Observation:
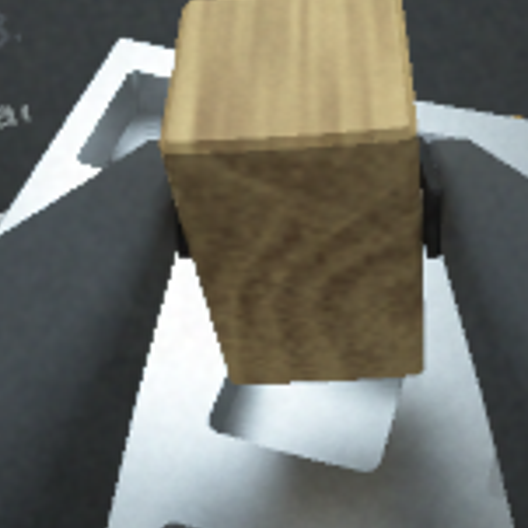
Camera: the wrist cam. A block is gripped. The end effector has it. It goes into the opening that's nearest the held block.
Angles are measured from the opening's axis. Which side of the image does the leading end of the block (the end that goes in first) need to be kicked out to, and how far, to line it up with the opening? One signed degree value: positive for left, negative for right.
5°

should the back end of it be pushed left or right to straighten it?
right

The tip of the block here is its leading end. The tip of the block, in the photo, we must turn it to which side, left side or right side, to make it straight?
left

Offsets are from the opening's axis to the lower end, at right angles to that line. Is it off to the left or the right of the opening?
right

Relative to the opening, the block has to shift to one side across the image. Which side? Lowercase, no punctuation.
left

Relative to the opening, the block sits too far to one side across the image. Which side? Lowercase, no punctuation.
right

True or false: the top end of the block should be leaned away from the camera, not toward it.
False

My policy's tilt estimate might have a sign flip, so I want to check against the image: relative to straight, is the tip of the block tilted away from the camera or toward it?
The tip is tilted toward the camera.

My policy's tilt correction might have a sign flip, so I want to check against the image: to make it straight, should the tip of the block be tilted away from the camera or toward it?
The tip should be tilted away from the camera.

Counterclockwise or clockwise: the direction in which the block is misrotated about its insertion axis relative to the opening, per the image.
counterclockwise

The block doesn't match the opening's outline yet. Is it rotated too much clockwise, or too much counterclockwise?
It's rotated too much counterclockwise.

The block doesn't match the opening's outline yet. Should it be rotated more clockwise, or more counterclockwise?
It should be rotated more clockwise.
